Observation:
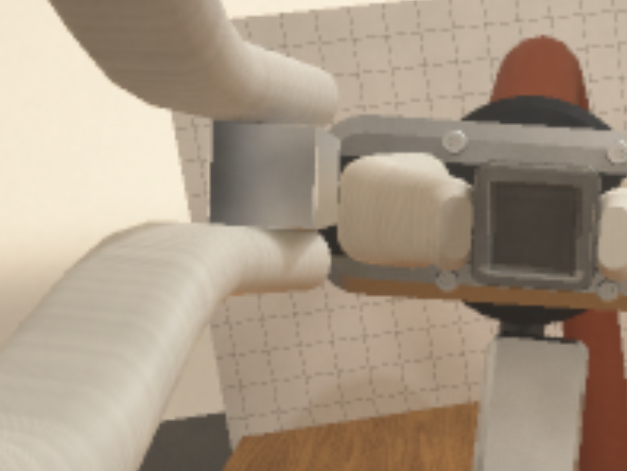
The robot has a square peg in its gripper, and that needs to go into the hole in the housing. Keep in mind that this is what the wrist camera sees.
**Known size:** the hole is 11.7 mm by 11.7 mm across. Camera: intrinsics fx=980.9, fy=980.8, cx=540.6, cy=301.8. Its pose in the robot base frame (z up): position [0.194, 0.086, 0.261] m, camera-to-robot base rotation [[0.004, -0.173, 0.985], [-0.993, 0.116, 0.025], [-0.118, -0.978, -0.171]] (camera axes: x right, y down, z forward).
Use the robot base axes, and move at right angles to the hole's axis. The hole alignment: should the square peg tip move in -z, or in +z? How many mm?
-z, 10.1 mm
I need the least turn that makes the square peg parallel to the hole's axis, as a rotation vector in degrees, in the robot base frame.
[0, 0, -8]
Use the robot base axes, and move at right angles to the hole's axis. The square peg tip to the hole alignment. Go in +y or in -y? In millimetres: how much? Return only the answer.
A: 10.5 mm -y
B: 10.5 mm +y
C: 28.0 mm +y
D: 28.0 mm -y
D
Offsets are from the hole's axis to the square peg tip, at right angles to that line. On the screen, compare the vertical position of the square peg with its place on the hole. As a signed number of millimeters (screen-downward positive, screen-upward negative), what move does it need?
+6.7 mm
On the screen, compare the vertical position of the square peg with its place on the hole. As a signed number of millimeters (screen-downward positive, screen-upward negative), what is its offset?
-6.7 mm
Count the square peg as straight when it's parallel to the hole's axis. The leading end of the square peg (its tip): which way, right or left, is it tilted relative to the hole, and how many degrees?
Left, 8°
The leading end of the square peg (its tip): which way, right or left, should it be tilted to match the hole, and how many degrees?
Right, 8°
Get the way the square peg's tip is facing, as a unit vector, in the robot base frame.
[0.99, 0.13, -0.05]
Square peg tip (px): (296, 179)
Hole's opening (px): (533, 230)
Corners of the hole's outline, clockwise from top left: (492, 183), (580, 189), (574, 276), (487, 270)
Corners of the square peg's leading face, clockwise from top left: (254, 134), (340, 140), (336, 223), (251, 218)
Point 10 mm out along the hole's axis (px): (531, 234)
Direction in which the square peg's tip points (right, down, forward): [-0.12, -0.11, 0.99]
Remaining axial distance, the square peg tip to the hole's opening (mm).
Unclear from nearly end-on: about 4 to 19 mm. A look from the side would settle it.
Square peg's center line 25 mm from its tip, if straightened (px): (229, 178)
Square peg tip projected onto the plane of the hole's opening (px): (315, 179)
